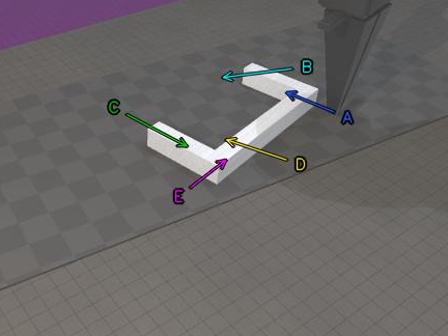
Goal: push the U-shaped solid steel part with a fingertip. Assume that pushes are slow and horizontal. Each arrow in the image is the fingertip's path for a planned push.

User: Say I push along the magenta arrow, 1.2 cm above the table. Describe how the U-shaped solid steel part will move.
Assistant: It slides along with almost no turn.
